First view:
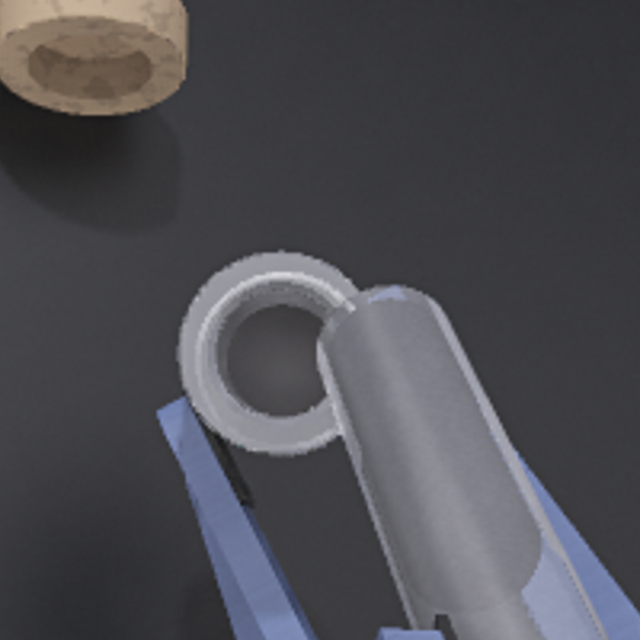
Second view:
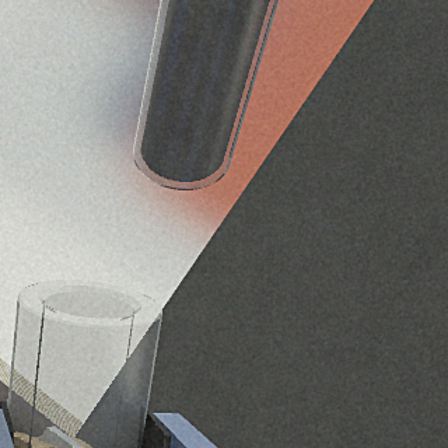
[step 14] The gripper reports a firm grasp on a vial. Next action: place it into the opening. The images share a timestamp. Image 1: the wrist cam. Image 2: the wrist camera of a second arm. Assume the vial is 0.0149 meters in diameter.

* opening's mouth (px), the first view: x=279, y=354
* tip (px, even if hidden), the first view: x=382, y=343
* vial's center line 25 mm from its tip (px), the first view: x=431, y=458
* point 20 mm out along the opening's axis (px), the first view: x=276, y=349
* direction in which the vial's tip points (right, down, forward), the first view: [-0.10, -0.52, 0.85]
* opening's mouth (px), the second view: x=89, y=301
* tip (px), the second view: x=179, y=162
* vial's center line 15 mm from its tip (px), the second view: x=199, y=80
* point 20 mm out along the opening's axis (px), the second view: x=103, y=186
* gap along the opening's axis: 2.5 cm
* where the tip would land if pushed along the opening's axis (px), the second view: x=156, y=313
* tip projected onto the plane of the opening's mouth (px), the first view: x=374, y=350
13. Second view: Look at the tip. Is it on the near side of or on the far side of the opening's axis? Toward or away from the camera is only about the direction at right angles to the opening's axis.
near side
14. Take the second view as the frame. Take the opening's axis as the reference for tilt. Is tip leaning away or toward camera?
away
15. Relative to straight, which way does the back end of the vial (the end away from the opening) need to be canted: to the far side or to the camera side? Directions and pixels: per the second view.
Far side
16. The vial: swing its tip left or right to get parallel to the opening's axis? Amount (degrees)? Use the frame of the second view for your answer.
2 degrees right
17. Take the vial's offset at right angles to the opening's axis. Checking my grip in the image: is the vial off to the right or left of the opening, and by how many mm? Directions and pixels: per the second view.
Right, 11 mm
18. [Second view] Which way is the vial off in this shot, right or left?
It's off to the right.
